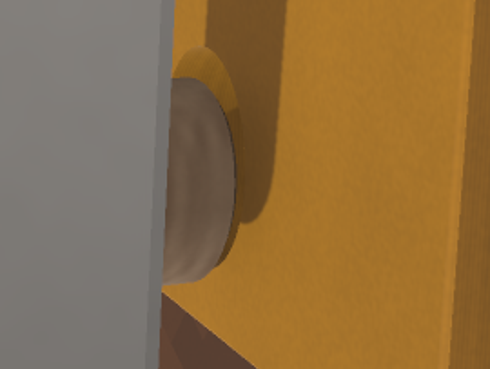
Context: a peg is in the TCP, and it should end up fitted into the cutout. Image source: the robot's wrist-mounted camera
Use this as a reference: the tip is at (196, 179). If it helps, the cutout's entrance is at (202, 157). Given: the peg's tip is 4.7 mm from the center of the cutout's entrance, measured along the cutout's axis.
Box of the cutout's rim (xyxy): [162, 45, 245, 268]
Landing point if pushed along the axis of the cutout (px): (236, 175)
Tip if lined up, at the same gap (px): (163, 160)

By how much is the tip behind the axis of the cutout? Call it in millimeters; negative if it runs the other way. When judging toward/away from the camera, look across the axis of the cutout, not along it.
-7

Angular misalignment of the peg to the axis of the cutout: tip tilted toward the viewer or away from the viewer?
Away

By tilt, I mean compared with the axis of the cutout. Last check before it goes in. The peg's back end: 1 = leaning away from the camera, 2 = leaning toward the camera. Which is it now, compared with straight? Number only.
2

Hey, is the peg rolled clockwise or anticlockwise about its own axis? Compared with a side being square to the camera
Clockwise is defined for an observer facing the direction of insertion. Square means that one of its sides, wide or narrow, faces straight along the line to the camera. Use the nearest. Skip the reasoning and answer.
Clockwise
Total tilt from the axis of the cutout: 8°
